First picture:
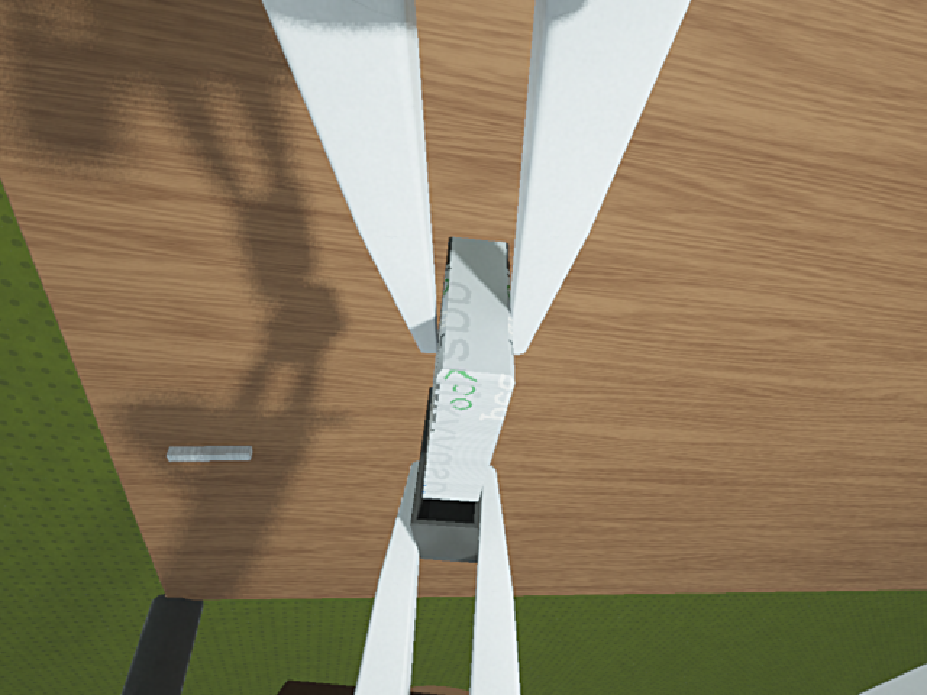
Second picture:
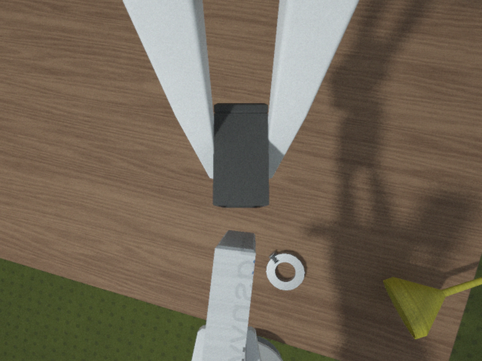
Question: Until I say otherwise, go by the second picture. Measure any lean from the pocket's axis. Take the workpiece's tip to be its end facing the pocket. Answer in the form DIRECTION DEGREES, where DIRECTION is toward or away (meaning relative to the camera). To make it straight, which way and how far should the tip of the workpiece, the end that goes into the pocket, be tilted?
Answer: away 5

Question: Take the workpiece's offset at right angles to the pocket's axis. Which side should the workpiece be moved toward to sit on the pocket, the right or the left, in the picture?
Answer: right

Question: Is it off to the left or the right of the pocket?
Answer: left

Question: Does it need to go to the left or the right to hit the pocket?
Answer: right

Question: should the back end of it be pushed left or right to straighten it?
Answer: right

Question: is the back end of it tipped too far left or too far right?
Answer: left

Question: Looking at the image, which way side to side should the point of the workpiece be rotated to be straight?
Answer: Left
